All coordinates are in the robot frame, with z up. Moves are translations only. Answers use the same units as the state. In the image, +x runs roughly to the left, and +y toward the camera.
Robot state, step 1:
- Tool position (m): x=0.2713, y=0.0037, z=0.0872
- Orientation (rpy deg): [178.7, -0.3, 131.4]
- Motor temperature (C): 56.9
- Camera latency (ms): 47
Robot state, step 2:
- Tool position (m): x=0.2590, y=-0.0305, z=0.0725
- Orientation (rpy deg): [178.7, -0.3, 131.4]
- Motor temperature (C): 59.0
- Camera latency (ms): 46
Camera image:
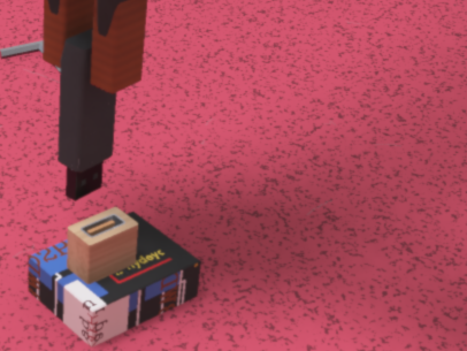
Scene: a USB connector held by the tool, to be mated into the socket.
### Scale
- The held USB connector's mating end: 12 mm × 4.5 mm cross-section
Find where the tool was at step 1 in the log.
x=0.2713, y=0.0037, z=0.0872

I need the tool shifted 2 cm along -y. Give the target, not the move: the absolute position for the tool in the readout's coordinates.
x=0.2590, y=-0.0505, z=0.0725

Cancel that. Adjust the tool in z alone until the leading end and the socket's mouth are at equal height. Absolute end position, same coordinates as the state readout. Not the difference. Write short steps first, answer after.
Now at x=0.2590, y=-0.0305, z=0.0725
Move by x=0.0000, y=0.0000, z=-0.0013
x: 0.2590 + 0.0000 = 0.2590
y: -0.0305 + 0.0000 = -0.0305
z: 0.0725 - 0.0013 = 0.0712
Answer: x=0.2590, y=-0.0305, z=0.0712
